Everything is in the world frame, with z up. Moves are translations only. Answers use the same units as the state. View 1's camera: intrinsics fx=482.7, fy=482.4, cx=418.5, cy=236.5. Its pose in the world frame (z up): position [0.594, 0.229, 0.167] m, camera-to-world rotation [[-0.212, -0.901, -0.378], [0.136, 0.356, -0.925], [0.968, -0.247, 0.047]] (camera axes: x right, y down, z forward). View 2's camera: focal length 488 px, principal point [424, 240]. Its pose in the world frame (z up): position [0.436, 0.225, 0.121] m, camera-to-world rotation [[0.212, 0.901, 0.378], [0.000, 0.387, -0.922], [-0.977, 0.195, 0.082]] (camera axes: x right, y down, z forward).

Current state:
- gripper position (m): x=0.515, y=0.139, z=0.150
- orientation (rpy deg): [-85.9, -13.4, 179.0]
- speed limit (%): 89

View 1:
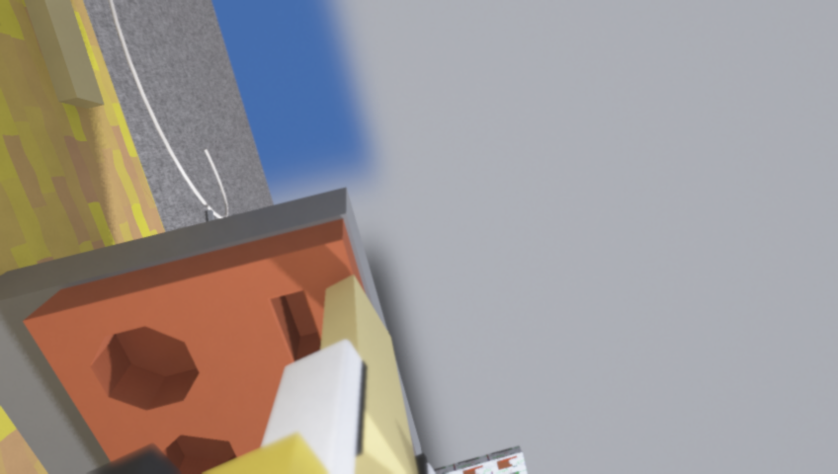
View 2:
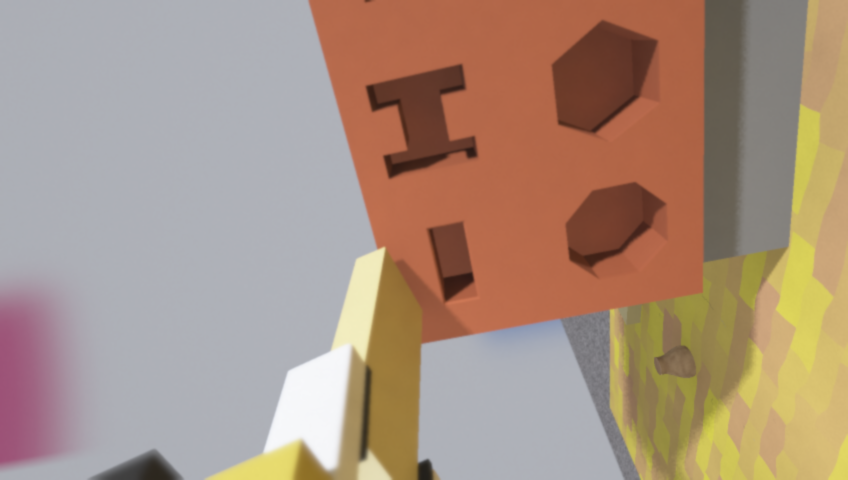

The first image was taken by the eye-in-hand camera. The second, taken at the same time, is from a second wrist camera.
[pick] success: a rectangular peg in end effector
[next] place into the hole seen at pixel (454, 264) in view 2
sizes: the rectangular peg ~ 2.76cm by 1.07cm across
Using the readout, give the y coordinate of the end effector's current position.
0.139 m
